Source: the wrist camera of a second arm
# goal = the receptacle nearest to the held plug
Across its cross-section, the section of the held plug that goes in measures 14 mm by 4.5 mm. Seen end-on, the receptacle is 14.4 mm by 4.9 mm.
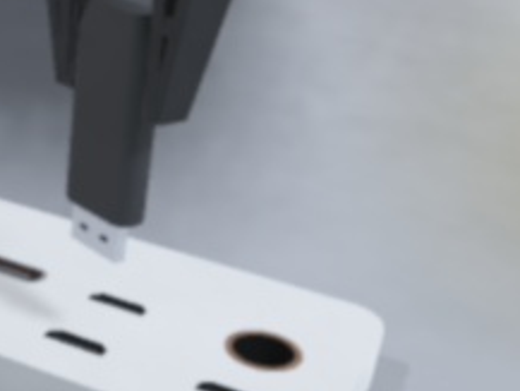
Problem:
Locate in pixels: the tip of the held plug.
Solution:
(100, 248)
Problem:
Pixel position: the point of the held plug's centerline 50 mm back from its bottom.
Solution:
(123, 5)
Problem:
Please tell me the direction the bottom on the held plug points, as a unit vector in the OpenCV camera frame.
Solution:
[-0.09, 0.87, 0.48]
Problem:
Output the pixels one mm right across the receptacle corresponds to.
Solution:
4.7
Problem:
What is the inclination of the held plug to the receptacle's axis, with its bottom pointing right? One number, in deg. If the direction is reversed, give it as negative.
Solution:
0
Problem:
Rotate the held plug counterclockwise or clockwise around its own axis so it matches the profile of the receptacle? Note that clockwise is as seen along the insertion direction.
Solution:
Counterclockwise
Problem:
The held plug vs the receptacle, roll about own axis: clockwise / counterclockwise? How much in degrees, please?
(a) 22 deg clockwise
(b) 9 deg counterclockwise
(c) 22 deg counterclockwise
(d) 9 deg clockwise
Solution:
a
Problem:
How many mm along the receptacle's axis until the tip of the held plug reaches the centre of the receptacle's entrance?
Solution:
21.2 mm
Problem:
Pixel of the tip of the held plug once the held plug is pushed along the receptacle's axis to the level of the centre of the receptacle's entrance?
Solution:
(91, 336)
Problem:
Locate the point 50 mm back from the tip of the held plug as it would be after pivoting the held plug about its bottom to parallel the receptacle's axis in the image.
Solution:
(125, 4)
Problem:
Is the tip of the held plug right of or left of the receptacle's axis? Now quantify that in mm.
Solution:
Right, 3.0 mm
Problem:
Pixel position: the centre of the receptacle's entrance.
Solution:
(76, 341)
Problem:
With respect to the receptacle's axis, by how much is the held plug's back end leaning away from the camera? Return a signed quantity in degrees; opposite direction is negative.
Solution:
-2
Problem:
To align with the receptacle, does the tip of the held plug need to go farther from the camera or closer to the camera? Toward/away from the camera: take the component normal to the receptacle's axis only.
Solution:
Closer
